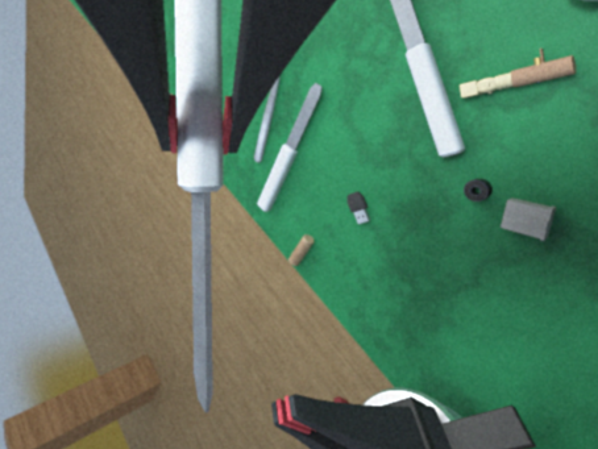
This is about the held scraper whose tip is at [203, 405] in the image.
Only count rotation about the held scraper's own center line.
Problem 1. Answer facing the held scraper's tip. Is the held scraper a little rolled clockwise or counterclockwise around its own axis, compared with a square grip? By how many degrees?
clockwise, 18°
